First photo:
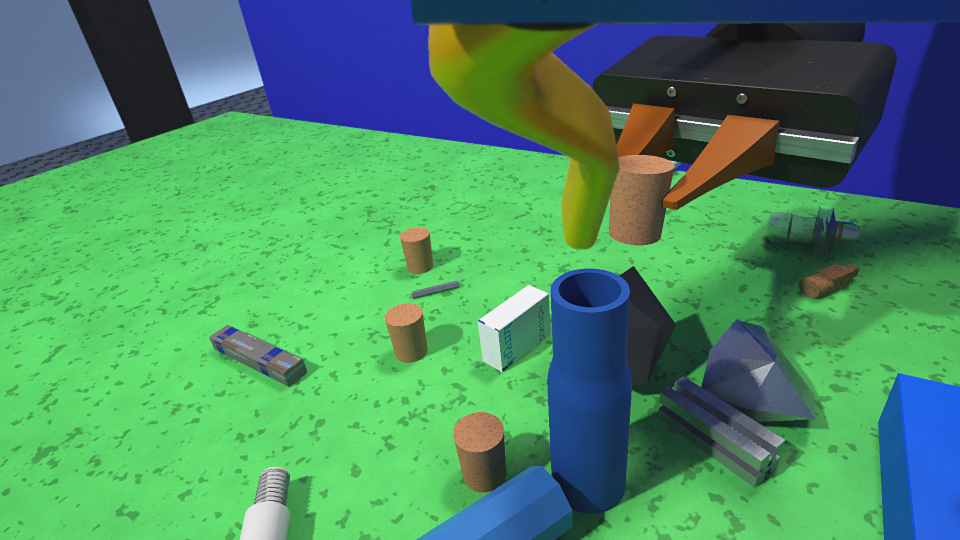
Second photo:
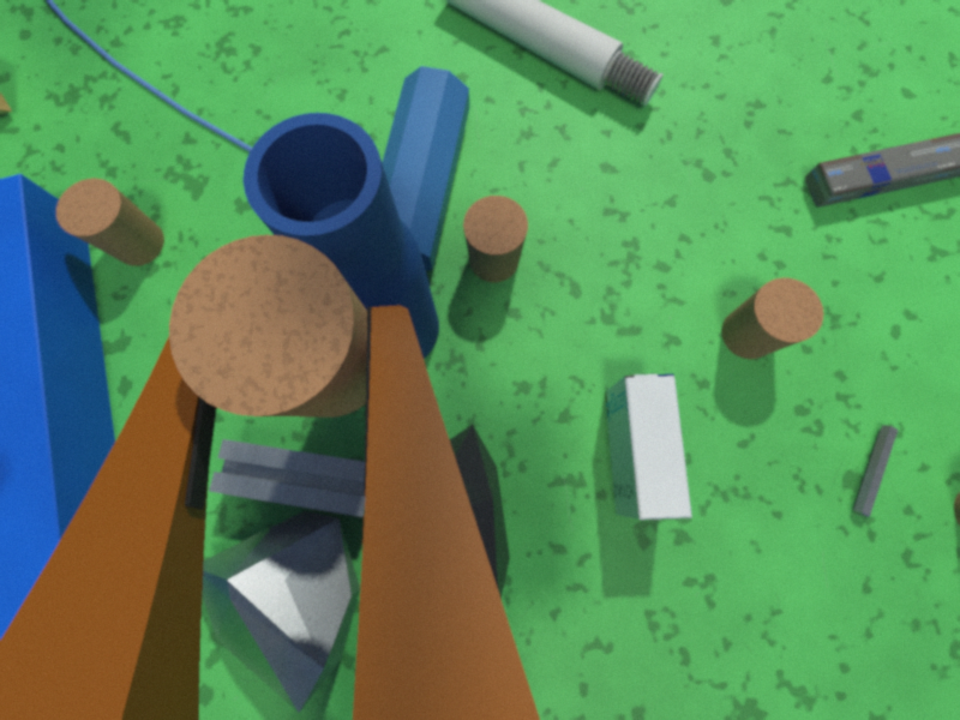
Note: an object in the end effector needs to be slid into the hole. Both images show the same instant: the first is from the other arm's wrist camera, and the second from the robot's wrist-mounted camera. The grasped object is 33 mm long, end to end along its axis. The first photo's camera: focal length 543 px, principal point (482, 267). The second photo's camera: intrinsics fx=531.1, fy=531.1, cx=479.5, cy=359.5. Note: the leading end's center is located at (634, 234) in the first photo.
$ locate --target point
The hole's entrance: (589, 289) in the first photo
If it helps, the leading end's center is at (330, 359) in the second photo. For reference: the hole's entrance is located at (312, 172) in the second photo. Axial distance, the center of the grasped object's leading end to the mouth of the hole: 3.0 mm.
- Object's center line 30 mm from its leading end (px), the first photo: (641, 170)
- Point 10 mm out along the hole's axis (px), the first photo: (589, 268)
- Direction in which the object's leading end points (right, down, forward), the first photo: [0.03, 0.88, 0.48]
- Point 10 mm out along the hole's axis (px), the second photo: (297, 144)
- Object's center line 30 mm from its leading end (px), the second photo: (270, 327)
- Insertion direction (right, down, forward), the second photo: [0.01, 0.24, 0.97]
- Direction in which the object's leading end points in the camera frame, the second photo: [0.02, 0.15, 0.99]
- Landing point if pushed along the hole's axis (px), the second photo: (335, 363)
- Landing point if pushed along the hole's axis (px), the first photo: (634, 239)
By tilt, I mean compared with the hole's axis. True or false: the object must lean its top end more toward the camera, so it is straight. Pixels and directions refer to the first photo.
True
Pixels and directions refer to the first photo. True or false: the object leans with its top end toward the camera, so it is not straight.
False
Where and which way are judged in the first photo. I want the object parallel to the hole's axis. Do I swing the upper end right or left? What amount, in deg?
Left, 3.0 degrees
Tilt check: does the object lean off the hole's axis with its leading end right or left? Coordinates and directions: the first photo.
Left
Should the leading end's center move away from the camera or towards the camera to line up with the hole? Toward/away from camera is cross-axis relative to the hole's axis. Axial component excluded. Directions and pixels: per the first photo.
Towards
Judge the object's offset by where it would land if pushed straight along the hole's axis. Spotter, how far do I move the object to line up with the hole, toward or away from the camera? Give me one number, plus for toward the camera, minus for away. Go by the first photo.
+41.5 mm
